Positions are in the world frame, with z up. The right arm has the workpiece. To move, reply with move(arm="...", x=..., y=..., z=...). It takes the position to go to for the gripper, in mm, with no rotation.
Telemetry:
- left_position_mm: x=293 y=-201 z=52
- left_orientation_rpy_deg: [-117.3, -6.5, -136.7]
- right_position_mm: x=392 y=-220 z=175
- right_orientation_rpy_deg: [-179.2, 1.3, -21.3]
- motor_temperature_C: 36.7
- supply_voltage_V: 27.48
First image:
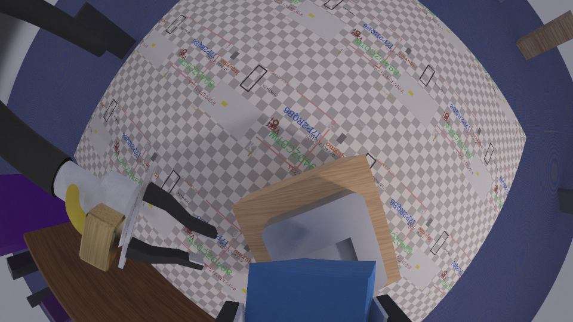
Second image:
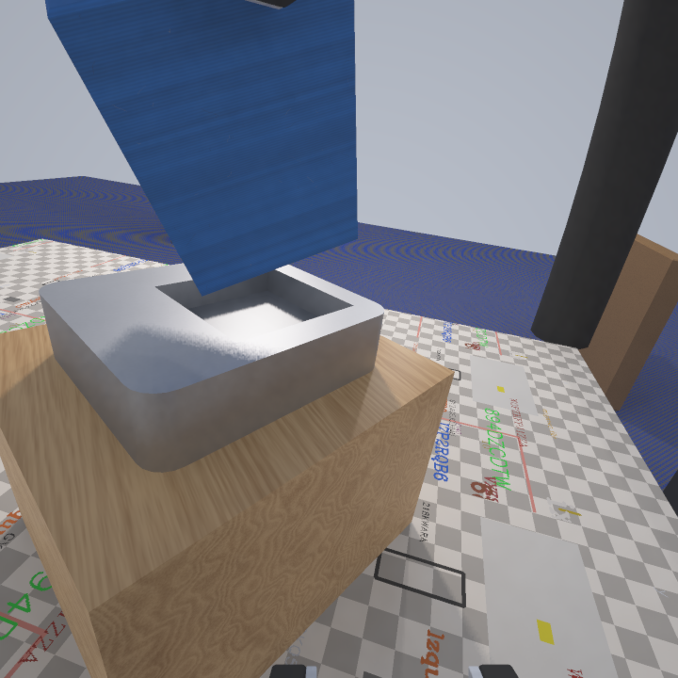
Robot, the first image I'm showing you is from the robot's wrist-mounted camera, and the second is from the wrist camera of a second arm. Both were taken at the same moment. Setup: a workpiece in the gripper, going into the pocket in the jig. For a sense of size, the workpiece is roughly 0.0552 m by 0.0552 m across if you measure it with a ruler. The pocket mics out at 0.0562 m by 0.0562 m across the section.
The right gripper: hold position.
move(arm="right", x=392, y=-220, z=175)

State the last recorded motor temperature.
36.7 C

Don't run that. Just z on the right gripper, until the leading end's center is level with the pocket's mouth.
move(arm="right", x=392, y=-220, z=144)
